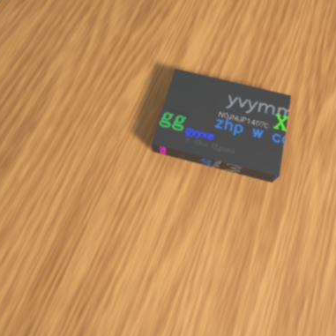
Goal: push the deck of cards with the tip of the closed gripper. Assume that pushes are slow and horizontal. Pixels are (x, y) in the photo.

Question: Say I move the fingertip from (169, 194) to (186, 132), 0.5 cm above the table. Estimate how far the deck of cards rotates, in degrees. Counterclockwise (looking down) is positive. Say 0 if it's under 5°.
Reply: -20

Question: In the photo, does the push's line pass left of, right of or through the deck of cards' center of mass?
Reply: Left of it

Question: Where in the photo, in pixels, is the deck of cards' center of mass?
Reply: (222, 123)

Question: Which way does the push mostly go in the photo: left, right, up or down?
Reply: up
